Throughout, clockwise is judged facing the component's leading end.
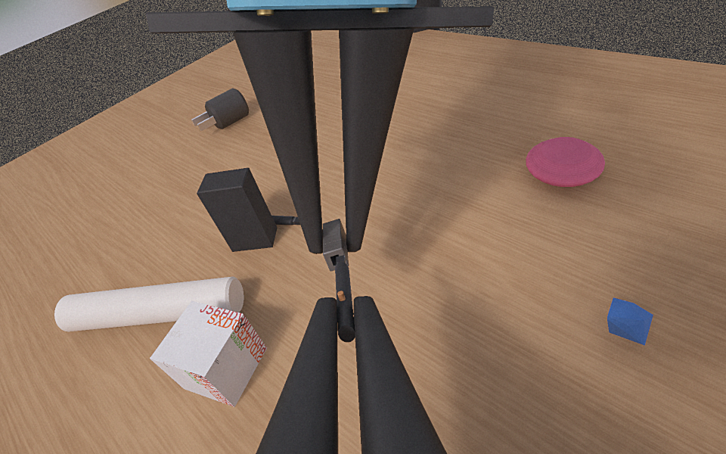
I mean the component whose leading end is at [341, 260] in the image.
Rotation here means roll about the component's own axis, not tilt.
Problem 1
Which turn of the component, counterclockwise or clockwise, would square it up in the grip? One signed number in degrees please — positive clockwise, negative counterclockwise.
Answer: -12.1
